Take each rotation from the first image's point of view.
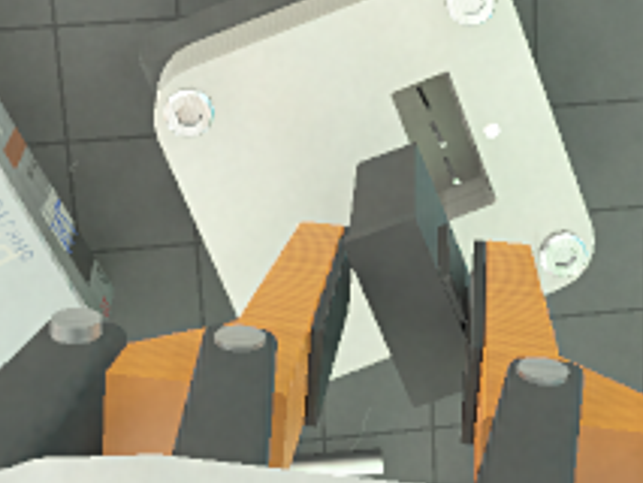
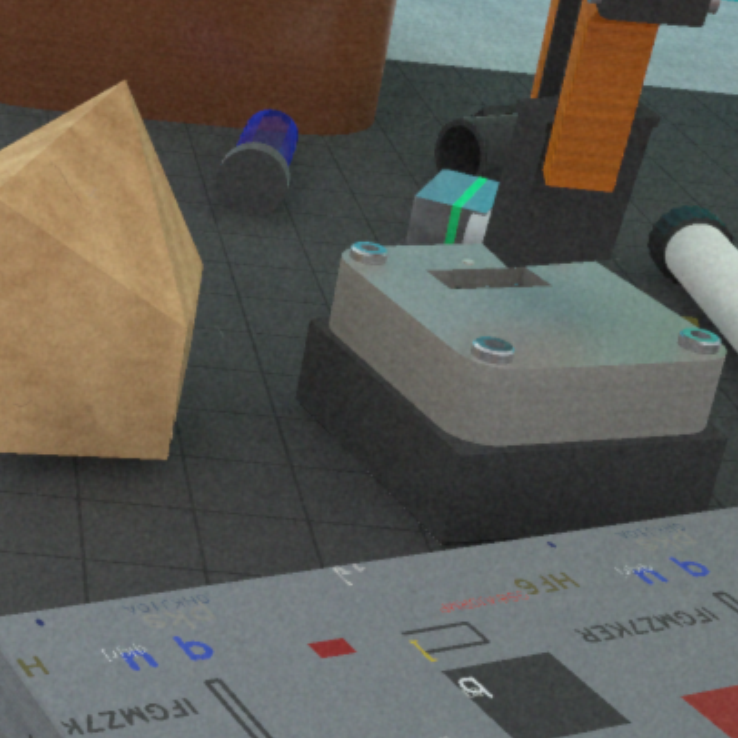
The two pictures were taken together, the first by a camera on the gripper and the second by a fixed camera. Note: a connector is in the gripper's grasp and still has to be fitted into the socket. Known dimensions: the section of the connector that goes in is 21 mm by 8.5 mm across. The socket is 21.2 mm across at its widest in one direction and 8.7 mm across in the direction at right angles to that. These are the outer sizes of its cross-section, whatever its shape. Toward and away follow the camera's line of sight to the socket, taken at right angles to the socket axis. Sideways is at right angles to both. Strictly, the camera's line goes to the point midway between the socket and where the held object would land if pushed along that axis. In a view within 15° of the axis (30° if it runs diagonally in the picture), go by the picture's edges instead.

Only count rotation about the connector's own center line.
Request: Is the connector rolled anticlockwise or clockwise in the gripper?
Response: Anticlockwise
